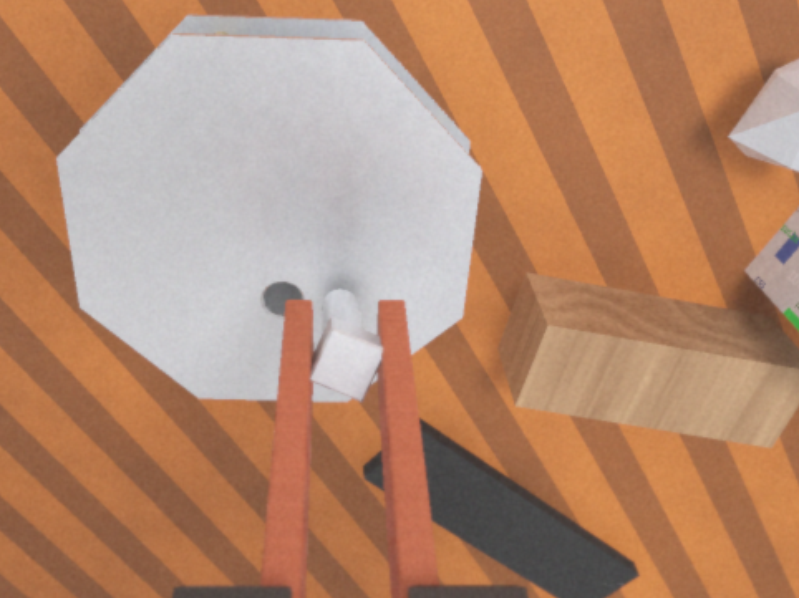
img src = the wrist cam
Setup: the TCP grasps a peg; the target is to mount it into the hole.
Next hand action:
Tilt the peg's back end 16.8° away from the camera, pivoting on its tip. Shift the peg 14 mm left and 2 mm away from the camera. Then slide it straight in.
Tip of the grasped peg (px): x=340, y=307
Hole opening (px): x=282, y=300
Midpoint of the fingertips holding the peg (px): x=345, y=328
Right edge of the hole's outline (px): x=302, y=301
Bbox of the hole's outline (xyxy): [262, 283, 302, 317]
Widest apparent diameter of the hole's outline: 40 px
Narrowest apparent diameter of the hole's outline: 34 px
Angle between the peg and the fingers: 21.0°
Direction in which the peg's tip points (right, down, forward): [-0.03, -0.23, 0.97]
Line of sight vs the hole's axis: 32.2°
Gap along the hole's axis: 4 mm
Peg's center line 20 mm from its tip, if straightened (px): x=340, y=357
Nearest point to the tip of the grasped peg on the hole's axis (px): x=281, y=310
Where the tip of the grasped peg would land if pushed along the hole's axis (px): x=340, y=297
